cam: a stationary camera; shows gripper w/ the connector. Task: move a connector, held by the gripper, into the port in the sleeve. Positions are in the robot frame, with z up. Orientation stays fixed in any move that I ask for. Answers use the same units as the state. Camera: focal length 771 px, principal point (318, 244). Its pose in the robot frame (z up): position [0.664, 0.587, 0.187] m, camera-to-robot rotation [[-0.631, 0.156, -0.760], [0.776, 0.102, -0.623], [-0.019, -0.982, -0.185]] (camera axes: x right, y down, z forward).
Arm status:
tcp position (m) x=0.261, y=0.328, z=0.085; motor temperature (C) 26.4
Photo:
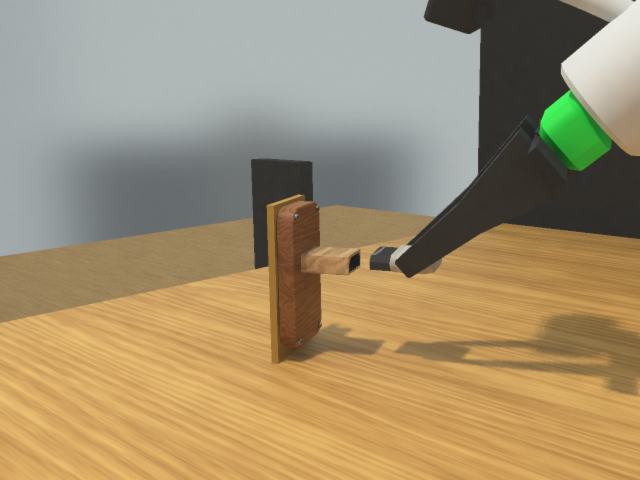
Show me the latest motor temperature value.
26.4 C

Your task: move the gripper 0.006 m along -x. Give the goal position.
x=0.255, y=0.328, z=0.085
